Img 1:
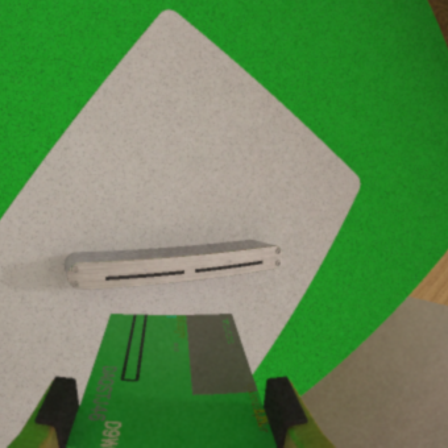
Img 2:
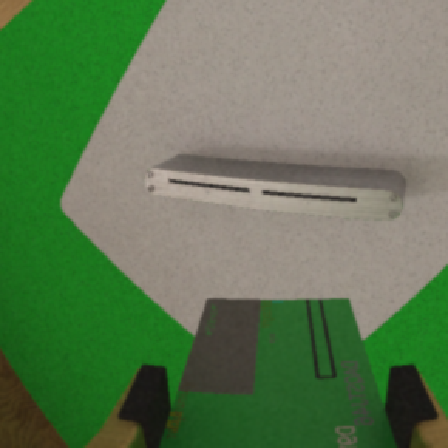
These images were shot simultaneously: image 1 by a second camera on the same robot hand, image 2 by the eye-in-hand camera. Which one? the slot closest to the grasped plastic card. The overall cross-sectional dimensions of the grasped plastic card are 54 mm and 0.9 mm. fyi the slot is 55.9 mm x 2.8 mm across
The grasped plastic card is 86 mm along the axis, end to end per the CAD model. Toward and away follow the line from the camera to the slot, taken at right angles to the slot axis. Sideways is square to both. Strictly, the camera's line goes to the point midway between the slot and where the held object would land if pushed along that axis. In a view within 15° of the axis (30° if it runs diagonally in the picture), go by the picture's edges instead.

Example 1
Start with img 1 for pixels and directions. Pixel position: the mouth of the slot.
(146, 275)
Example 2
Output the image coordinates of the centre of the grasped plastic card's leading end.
(171, 315)
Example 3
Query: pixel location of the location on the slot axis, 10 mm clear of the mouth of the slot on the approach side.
(149, 279)
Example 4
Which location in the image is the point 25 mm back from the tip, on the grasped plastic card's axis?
(171, 343)
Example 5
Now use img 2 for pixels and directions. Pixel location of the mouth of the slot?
(308, 196)
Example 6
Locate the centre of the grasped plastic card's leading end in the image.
(278, 300)
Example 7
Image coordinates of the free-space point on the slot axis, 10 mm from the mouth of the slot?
(303, 202)
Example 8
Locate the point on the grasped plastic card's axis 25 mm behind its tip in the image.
(278, 333)
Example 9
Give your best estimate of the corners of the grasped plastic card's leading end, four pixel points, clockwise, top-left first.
(210, 297), (345, 297), (345, 299), (211, 299)
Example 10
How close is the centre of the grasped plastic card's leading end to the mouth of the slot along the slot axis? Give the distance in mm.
97.2 mm
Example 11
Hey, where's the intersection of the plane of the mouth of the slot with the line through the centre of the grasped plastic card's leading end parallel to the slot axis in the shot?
(331, 208)
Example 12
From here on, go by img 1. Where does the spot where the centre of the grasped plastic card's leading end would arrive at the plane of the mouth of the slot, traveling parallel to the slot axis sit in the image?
(125, 268)
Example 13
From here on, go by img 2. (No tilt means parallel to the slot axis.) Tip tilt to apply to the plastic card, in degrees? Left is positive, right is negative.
-13°
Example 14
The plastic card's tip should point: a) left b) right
b
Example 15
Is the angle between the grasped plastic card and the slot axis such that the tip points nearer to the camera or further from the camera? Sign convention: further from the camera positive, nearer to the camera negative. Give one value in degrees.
15
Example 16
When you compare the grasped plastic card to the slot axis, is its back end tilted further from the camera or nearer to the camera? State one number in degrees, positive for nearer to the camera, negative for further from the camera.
15
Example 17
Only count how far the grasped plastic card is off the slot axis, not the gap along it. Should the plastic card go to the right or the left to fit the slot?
It should go to the left.
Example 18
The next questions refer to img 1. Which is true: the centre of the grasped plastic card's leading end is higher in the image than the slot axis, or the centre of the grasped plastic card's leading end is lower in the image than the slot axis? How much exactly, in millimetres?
6.1 mm higher
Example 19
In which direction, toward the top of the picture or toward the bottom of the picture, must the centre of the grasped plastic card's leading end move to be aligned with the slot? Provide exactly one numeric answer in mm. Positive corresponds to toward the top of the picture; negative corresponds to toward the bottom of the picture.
-6.1
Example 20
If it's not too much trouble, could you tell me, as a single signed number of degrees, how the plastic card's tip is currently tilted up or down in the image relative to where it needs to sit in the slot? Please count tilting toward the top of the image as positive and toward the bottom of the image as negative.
+6°
